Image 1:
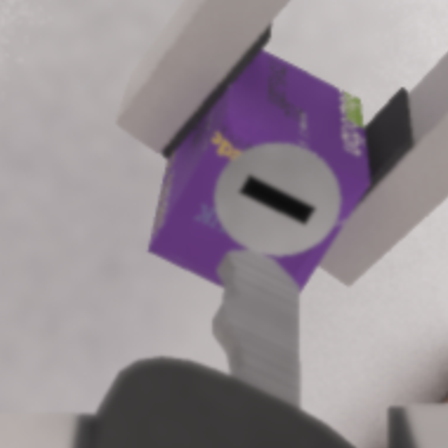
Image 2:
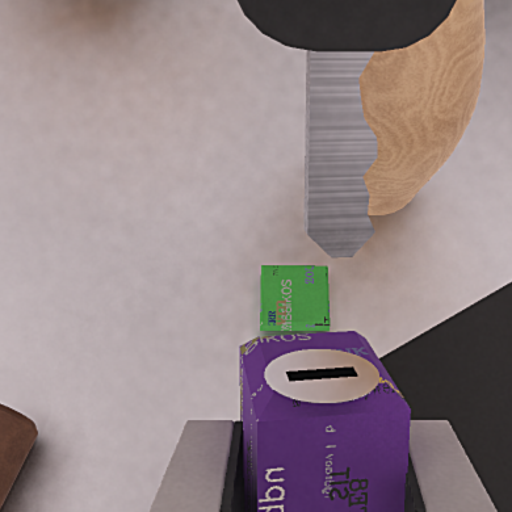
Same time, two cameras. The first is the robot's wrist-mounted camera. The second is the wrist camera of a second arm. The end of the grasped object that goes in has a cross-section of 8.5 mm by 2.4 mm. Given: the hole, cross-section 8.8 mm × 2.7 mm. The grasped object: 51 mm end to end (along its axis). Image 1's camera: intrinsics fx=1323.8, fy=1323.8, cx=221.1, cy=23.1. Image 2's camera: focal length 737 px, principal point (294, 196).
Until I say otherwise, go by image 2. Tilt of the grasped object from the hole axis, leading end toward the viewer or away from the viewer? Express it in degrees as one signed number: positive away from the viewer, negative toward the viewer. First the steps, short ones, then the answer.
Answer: If it were straight, the grasped object would be seen about 72° from end-on
It's seen about 71° from end-on
Its rear end leans 72 - 71 = 1° toward the viewer, so its leading end points away from the viewer
Final answer: 1

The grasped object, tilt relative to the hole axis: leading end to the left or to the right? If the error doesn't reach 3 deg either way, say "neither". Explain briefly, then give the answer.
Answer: Leading end at (339, 254)
20 mm back along its center line: (344, 89)
If it were straight, that would be at (343, 88)
The difference has a component of 0.7 px to the right
At about 8.69 px/mm, that's 0.7 / 8.69 = 0.1 mm
Its rear end leans asin(0.1 / 20) = 0° that way
Final answer: neither

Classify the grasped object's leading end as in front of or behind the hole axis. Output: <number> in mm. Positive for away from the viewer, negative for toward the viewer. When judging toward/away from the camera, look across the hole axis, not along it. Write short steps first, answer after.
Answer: Image 2: leading end at (339, 254), hole at (321, 374)
Image 1: leading end at (257, 263), hole at (277, 200)
Let g be the gap along the axis, d the offset away from image 2's camera, and s the offset to the right in image 2
s ≈ 1.9 mm
In image 2 it looks 14.3 mm out along the axis: 0.89 g + 0.45 d = 14.3
In image 1 it looks -1.8 mm across the axis (right is positive): -0.64 d - 0.77 s = -1.8
Solving: g = 15.8 mm, d = 0.5 mm
Final answer: 0.5

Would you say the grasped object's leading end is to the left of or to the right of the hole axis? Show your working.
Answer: Leading end at (339, 254), hole at (321, 374)
Gap along the axis ≈ 15.7 mm
Pushed straight in, it lands at (336, 372)
Its miss has a component of 14.9 px to the right
Scale that way ≈ 7.92 px/mm
Offset = 14.9 / 7.92 = 1.9 mm
Final answer: Right
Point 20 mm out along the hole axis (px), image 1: (274, 292)
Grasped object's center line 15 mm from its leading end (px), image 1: (253, 343)
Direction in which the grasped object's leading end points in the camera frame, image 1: [0.05, -0.33, 0.94]
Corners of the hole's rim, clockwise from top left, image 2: (285, 371), (353, 366), (358, 376), (289, 381)
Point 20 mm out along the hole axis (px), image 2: (324, 221)
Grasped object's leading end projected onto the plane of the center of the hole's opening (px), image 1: (261, 193)
